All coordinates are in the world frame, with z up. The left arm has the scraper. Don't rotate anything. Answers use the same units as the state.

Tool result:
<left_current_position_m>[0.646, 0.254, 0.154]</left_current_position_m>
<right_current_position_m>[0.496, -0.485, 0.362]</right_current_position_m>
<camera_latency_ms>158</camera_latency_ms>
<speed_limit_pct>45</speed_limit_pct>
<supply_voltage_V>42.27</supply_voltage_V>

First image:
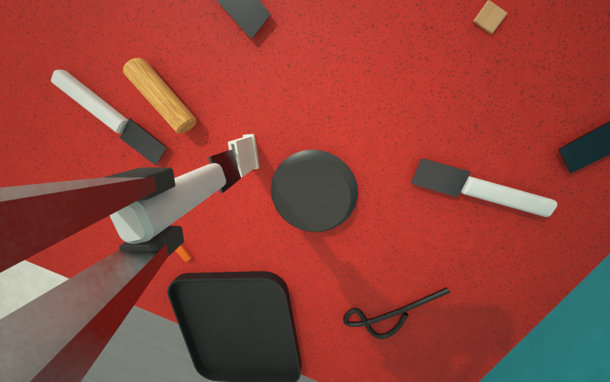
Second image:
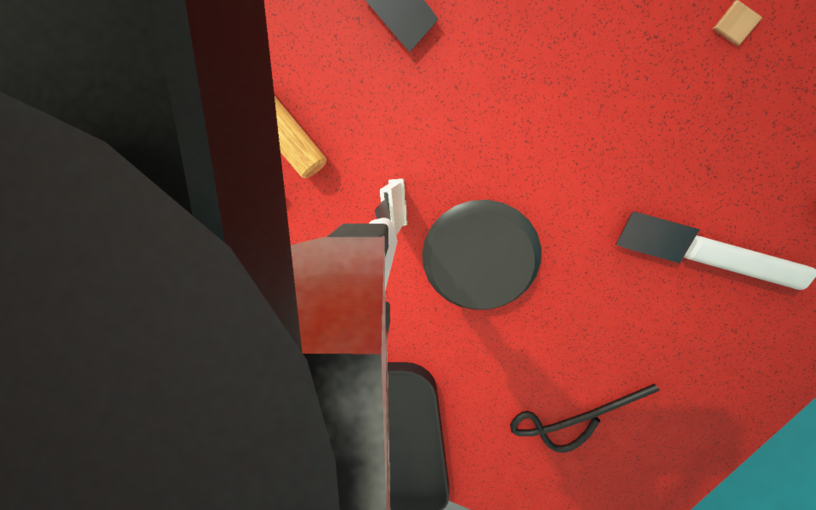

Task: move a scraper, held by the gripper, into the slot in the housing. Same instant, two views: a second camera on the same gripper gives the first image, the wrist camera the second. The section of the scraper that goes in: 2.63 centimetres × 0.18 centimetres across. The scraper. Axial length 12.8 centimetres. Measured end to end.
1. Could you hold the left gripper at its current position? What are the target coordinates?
[0.646, 0.254, 0.154]
